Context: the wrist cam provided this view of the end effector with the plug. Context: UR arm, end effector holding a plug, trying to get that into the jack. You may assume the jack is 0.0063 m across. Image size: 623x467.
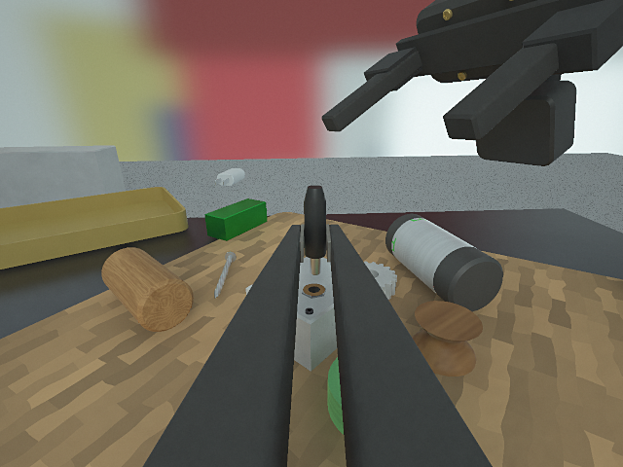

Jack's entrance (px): [314, 289]
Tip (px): [315, 273]
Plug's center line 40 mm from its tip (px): [314, 197]
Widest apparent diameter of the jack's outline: 12 px
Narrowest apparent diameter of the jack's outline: 6 px
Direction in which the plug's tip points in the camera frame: [0.01, 0.92, 0.39]
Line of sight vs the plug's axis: 60.3 degrees
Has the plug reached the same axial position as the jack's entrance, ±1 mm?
No
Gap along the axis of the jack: 10.4 mm
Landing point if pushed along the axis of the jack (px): [315, 291]
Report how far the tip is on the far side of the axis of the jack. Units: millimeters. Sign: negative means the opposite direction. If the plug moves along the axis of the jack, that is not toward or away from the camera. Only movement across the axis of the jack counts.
-1.4
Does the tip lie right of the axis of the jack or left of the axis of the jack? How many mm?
Right, 0.8 mm
